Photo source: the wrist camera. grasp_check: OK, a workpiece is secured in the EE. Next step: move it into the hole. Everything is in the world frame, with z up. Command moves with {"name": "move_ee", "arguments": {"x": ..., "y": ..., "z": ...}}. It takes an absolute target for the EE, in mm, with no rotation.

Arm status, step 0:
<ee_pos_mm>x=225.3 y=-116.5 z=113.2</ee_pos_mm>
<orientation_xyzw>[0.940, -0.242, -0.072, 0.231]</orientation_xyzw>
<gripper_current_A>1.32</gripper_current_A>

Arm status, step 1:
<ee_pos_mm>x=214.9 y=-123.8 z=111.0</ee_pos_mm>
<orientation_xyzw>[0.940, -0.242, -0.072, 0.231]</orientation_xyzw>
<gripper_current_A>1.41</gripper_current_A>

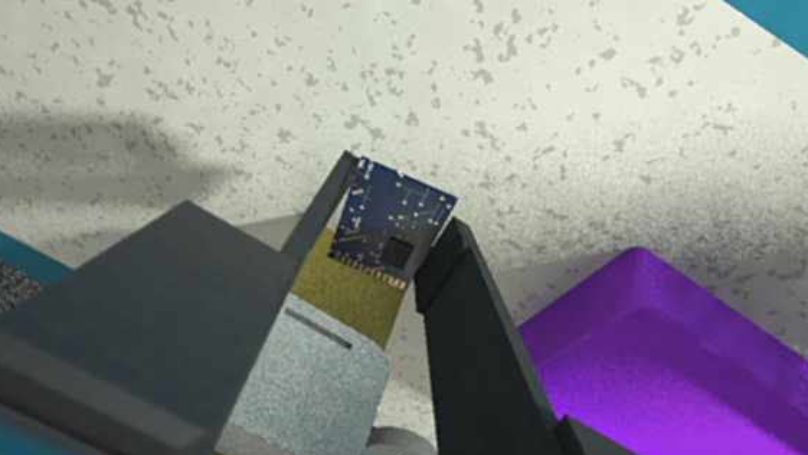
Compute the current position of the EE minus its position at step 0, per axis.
x=-10.4 y=-7.3 z=-2.2

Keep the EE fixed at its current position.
{"name": "move_ee", "arguments": {"x": 214.9, "y": -123.8, "z": 111.0}}
